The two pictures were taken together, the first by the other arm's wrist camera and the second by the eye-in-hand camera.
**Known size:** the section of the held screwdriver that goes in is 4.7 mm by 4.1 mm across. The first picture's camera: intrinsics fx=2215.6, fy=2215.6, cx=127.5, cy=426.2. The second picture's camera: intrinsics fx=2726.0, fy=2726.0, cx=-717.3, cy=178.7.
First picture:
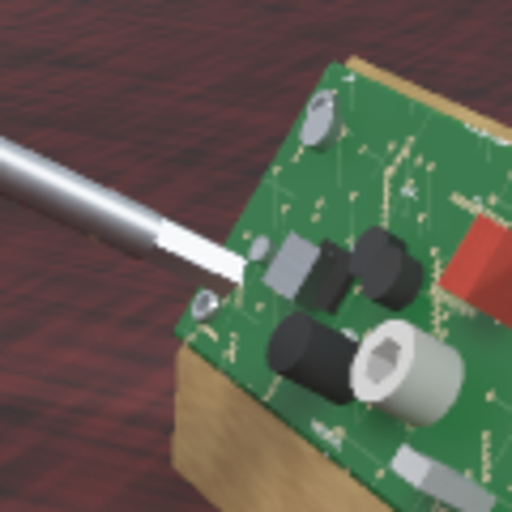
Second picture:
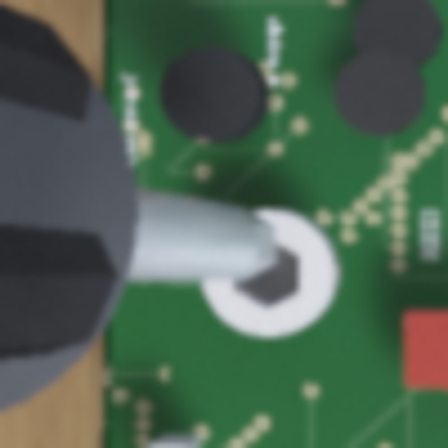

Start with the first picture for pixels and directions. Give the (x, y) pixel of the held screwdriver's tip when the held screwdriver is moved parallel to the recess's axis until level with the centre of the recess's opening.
(370, 352)

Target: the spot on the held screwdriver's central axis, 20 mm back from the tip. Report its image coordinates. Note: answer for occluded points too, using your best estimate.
(56, 192)

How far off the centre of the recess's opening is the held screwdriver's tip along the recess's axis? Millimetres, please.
18 mm

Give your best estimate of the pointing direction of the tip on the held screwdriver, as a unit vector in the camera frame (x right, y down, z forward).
[0.81, 0.34, 0.48]

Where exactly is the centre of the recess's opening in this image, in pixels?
(382, 360)

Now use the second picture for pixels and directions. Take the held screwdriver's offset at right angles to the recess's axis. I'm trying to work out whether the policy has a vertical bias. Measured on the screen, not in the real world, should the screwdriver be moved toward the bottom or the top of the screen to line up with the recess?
Bottom

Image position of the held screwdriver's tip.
(242, 244)

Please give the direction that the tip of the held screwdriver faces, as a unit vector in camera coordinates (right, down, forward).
[0.46, 0.04, 0.89]

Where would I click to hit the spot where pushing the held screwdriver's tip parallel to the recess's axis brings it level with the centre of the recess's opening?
(267, 238)

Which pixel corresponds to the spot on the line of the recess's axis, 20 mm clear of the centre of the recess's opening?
(239, 283)

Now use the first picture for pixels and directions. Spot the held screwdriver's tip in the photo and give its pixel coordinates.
(232, 277)

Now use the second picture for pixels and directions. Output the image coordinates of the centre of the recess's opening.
(267, 273)

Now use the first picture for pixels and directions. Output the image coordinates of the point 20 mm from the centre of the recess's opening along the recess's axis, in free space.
(228, 277)

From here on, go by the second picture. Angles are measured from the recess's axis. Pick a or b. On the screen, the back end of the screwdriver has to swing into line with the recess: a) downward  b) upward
a

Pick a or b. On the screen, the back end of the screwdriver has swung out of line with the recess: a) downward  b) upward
b
